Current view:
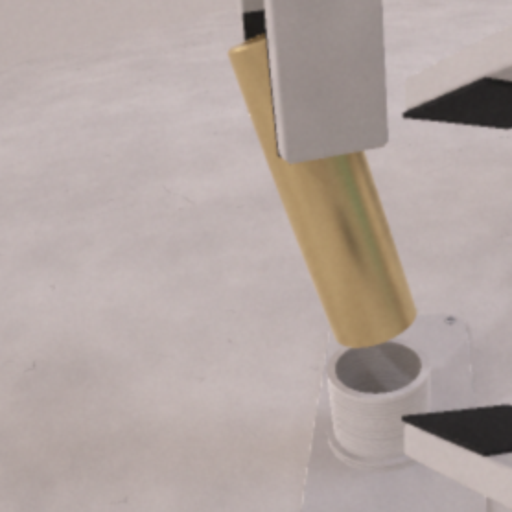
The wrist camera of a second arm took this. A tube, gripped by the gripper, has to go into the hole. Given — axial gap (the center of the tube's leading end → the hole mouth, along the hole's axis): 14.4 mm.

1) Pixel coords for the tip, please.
x=375, y=322
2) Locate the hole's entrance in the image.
x=378, y=366
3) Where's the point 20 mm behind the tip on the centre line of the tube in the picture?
x=351, y=255
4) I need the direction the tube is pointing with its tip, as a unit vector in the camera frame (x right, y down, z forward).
[0.29, 0.87, 0.40]
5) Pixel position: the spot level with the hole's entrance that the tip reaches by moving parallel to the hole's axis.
x=378, y=366
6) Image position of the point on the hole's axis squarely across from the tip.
x=375, y=322
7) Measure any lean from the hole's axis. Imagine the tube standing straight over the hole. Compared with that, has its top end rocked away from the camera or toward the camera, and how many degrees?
Away from the camera, 4 degrees.
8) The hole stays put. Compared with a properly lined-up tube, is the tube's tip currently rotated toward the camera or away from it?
The tip is rotated 4° toward the camera.
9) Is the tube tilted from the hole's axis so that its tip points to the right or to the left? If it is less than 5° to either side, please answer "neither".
right
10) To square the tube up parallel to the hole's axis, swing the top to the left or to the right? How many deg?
14° right
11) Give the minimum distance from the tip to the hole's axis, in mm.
0.0
